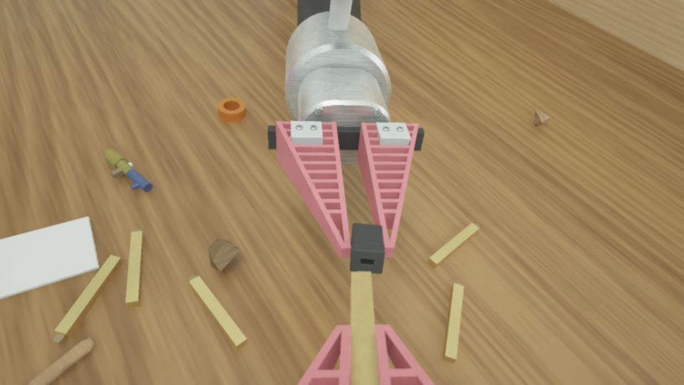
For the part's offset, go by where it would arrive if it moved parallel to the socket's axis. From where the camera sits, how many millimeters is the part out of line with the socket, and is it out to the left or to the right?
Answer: 2.5 mm, to the left
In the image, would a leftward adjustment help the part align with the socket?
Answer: No
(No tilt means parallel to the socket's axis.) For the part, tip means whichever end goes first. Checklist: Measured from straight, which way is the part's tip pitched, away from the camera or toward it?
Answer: The tip is pitched 2.7° away from the camera.
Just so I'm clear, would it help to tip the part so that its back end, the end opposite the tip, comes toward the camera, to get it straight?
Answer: No
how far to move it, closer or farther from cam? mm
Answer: farther, 1.5 mm
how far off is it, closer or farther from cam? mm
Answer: closer, 1.5 mm
